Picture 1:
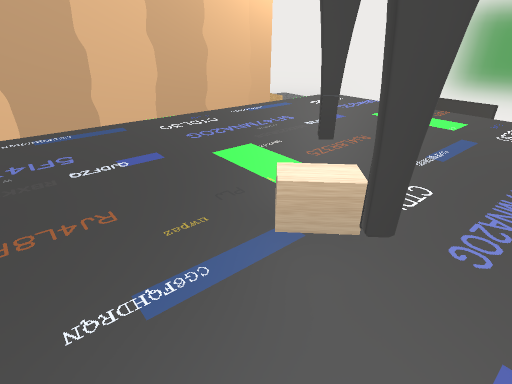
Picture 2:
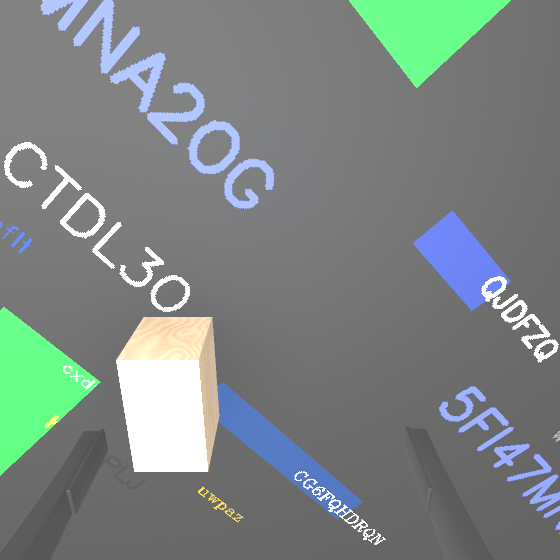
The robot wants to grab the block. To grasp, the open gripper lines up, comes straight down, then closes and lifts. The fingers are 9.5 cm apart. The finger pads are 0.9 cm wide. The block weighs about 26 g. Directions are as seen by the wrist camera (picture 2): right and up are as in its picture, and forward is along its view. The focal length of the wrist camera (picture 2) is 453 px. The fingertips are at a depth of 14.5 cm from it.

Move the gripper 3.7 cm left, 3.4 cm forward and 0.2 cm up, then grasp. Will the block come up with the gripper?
Yes

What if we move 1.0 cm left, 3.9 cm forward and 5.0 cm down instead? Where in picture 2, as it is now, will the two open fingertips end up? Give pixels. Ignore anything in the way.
(118, 528) and (352, 527)

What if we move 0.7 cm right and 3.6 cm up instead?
(127, 326) and (424, 323)

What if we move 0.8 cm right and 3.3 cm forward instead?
(158, 409) and (400, 407)
